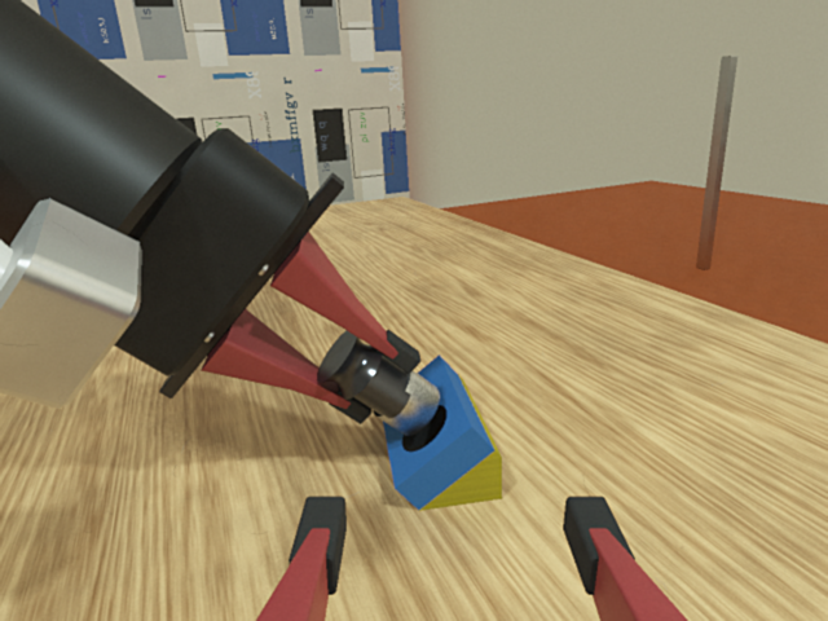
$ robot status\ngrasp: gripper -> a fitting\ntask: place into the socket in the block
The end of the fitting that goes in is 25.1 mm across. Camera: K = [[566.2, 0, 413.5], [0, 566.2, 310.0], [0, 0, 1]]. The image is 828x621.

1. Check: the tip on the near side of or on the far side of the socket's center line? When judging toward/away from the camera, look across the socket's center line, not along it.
far side

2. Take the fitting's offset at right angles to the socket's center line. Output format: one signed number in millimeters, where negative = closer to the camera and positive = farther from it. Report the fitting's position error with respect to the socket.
4.0

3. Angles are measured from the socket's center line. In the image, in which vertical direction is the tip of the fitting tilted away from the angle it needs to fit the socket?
Up

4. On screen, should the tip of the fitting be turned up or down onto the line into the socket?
down

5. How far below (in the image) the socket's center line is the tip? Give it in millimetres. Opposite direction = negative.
-4.2

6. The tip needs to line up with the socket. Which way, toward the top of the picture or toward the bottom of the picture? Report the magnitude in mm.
down, 4.2 mm

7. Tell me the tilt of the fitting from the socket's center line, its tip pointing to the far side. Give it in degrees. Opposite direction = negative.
-1

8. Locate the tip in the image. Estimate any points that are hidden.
(421, 411)

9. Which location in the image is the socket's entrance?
(424, 427)

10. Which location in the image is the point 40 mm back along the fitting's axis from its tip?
(350, 362)

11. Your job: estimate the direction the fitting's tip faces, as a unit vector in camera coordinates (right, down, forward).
[0.75, 0.57, 0.35]

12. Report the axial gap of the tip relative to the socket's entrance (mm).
4.5 mm

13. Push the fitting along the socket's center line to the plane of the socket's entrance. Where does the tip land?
(427, 417)
